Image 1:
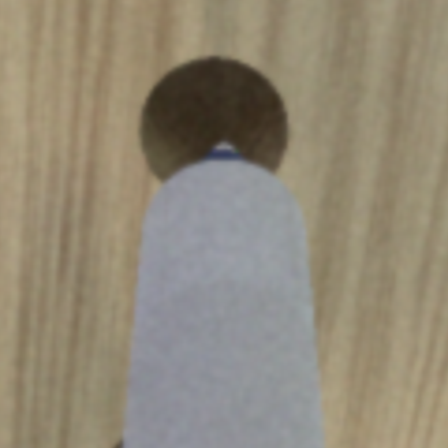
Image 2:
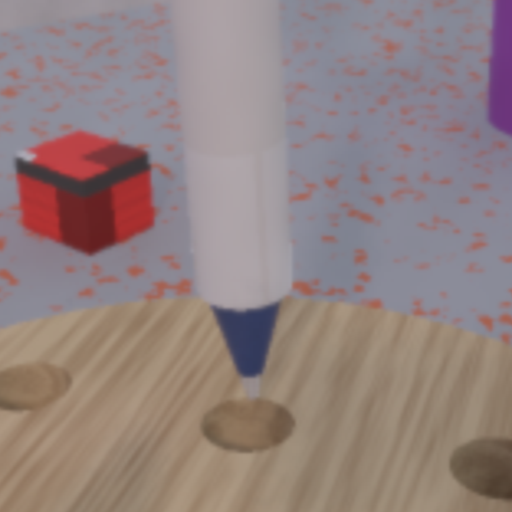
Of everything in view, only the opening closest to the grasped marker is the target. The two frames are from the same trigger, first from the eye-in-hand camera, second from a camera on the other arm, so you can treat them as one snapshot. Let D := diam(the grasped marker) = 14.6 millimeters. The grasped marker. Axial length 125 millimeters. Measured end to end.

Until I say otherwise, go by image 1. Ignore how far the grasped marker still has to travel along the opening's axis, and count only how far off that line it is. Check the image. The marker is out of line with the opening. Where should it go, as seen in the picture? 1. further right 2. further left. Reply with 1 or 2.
2
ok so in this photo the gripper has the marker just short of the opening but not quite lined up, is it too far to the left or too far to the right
too far to the right
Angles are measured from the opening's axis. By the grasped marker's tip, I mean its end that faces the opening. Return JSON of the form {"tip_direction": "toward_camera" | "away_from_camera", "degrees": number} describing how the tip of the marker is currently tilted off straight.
{"tip_direction": "toward_camera", "degrees": 3}
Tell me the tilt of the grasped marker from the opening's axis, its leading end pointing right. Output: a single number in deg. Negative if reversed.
1
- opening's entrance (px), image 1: [213, 132]
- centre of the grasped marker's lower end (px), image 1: [224, 150]
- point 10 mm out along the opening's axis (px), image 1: [214, 163]
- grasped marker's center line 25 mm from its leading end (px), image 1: [224, 256]
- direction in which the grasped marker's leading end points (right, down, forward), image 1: [0.00, -0.57, 0.82]
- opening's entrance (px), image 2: [247, 424]
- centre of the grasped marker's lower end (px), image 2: [252, 396]
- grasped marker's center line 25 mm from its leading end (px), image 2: [242, 261]
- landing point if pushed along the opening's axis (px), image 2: [253, 425]
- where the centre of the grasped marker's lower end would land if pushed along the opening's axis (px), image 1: [223, 133]
